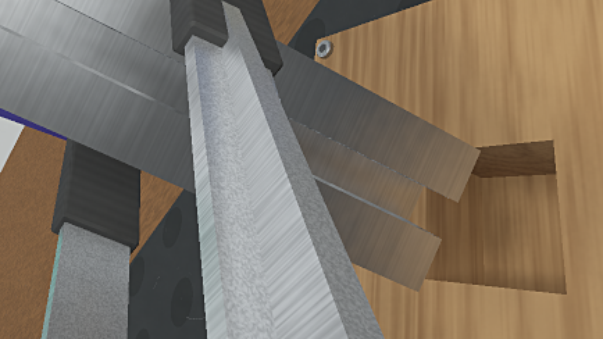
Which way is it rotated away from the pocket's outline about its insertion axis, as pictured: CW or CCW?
CW

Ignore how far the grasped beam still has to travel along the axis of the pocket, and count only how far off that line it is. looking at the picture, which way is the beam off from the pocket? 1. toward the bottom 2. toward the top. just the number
1

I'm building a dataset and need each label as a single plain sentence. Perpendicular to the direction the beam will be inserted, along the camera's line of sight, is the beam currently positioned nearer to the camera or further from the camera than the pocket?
It is positioned further from the camera.

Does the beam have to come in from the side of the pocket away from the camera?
Yes

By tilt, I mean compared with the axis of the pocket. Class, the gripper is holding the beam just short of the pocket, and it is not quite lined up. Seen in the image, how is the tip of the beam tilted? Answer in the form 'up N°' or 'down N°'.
down 2°

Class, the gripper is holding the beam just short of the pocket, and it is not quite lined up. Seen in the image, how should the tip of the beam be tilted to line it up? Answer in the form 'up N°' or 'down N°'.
up 2°

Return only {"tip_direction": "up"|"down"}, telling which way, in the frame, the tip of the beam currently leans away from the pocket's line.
{"tip_direction": "down"}

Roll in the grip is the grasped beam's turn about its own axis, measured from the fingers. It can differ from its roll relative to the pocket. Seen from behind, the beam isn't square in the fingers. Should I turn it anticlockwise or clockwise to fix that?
clockwise

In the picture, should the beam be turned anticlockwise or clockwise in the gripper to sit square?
clockwise

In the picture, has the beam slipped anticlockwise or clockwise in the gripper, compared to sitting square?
anticlockwise
